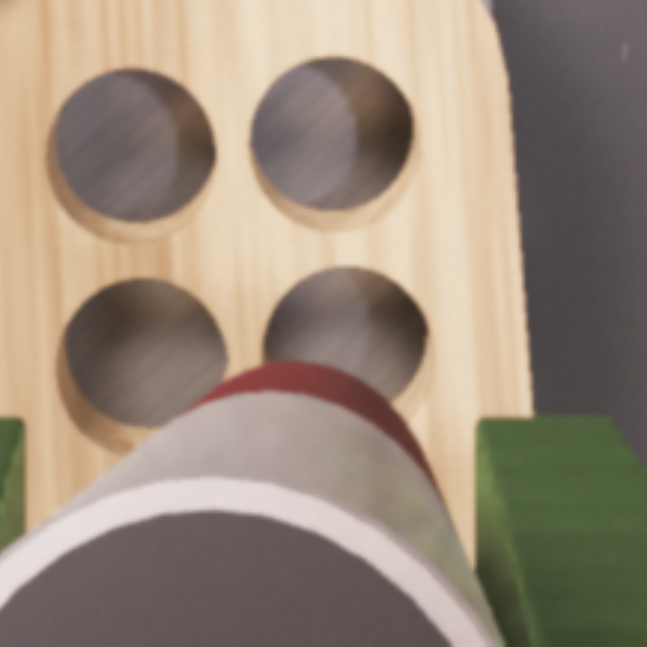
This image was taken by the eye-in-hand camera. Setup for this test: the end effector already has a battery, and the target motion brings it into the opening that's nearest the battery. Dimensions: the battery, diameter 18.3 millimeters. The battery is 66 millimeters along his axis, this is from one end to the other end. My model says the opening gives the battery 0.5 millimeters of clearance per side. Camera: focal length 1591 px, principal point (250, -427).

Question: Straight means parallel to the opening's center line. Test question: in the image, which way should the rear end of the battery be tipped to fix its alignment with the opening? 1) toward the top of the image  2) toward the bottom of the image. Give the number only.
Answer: 2

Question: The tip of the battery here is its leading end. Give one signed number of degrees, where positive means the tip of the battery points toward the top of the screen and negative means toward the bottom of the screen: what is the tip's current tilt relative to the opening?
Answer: -18

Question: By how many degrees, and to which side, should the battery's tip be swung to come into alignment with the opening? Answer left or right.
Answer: 3 degrees, left

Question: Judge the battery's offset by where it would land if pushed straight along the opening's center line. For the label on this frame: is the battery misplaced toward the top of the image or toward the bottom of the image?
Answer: Bottom

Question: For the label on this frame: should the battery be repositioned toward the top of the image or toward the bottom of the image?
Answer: Top

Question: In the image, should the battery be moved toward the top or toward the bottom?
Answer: Top

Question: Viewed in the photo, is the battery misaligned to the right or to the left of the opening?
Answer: Left

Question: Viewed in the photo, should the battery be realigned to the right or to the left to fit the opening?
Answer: Right

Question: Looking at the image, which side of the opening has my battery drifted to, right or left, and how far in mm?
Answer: Left, 5.4 mm
